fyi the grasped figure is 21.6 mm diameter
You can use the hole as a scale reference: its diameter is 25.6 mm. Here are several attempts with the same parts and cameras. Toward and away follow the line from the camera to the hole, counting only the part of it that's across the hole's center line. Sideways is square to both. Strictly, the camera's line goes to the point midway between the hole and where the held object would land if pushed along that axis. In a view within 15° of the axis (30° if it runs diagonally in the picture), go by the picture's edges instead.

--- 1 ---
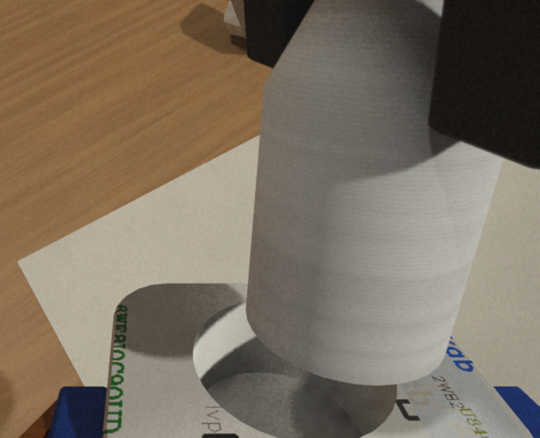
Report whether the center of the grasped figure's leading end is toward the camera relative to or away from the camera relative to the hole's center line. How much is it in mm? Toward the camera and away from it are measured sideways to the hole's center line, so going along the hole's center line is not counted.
toward, 1.6 mm

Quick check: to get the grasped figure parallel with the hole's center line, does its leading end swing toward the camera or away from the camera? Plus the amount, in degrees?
away, 3.0 degrees
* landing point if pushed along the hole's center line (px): (326, 378)

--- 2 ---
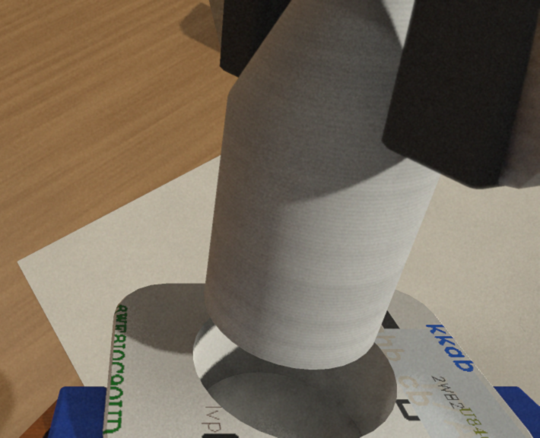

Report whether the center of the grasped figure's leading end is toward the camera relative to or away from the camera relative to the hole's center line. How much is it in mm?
away, 2.0 mm

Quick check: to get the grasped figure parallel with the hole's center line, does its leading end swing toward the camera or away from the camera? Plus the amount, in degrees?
toward, 4.0 degrees
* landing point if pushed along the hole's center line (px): (280, 346)

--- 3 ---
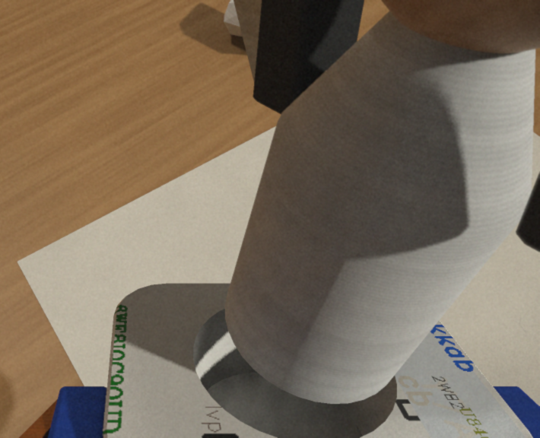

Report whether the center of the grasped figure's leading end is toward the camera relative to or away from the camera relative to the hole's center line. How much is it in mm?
away, 1.1 mm

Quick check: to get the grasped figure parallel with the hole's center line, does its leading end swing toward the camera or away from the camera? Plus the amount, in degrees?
toward, 12.6 degrees
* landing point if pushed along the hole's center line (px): (302, 356)

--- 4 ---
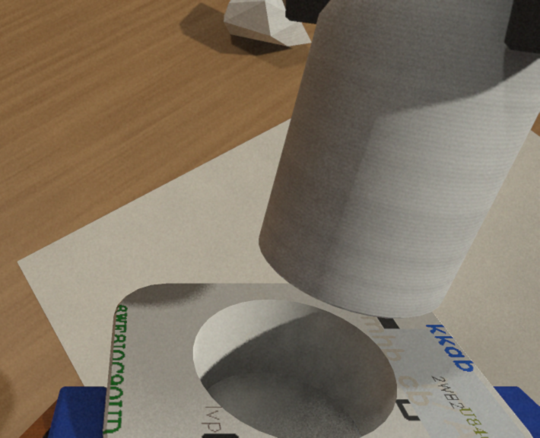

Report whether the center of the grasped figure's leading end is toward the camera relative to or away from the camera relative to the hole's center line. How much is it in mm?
away, 4.1 mm

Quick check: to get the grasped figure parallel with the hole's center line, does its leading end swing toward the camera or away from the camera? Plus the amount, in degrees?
away, 2.9 degrees
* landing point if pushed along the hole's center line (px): (326, 347)

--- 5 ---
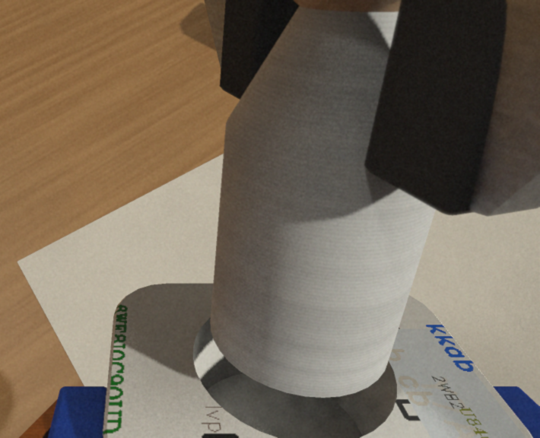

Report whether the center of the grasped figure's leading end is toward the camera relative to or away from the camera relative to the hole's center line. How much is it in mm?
0.0 mm

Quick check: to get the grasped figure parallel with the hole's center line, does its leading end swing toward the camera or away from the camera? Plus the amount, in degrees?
0.0 degrees
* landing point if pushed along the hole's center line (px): (290, 359)

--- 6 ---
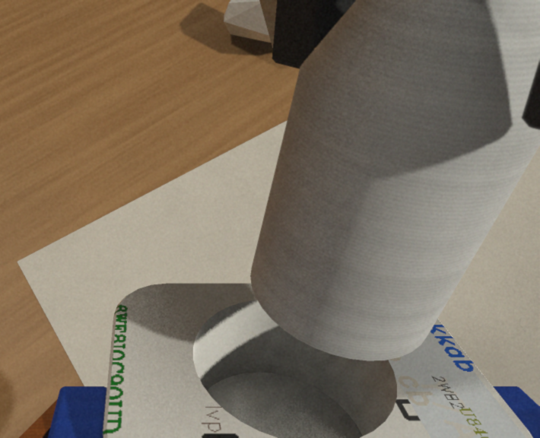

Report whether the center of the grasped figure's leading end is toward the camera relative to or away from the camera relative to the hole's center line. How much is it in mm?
away, 3.7 mm

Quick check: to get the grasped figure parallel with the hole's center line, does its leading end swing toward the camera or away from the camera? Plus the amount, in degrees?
toward, 6.1 degrees
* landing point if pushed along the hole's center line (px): (323, 349)

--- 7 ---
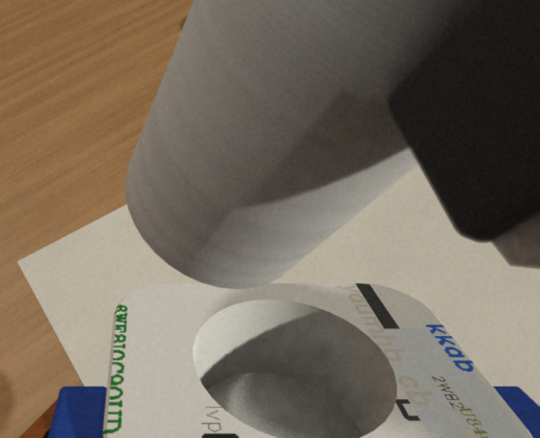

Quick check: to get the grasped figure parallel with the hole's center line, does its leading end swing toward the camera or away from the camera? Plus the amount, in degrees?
toward, 26.0 degrees
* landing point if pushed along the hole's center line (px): (205, 350)

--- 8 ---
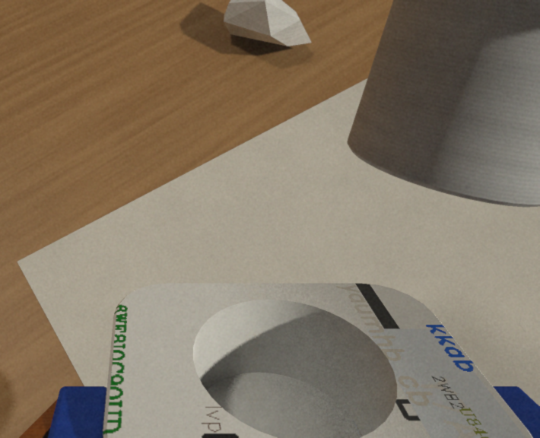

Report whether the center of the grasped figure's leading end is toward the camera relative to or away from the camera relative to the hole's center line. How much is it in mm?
away, 10.3 mm

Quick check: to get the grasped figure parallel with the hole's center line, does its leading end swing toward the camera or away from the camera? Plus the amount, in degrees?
away, 5.5 degrees
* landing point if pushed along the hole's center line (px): (390, 339)
